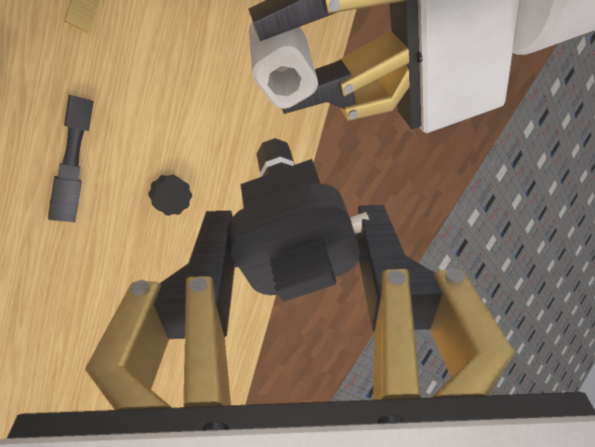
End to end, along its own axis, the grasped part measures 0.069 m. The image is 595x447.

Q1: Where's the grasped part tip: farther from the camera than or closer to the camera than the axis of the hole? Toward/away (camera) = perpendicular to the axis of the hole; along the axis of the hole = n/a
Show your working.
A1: Tip at [273, 152], hole at [284, 82]
Gap along the axis ≈ 30.5 mm
Pushed straight in, it lands at [268, 108]
Its miss has a component of 23.5 px farther from the camera
Scale that way ≈ 1.99 px/mm
Offset = 23.5 / 1.99 = 11.8 mm
Final answer: farther
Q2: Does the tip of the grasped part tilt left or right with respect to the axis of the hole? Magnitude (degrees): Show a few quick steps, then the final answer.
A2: Tip at [273, 152]
50 mm back along its center line: [295, 241]
If it were straight, that would be at [285, 252]
The difference has a component of 11.4 px right
At about 3.08 px/mm, that's 11.4 / 3.08 = 3.7 mm
Its tail end leans asin(3.7 / 50) = 4° that way, so its tip points left
Final answer: left, 4 deg
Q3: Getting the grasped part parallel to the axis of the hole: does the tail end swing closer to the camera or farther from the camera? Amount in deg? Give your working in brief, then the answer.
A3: Tip at [273, 152]
50 mm back along its center line: [295, 241]
If it were straight, that would be at [285, 252]
The difference has a component of 8.2 px closer to the camera
At about 1.83 px/mm, that's 8.2 / 1.83 = 4.5 mm
Its tail end leans asin(4.5 / 50) = 5° that way, so its tip points farther from the camera
Final answer: farther, 5 deg
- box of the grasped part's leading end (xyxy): [257, 138, 289, 165]
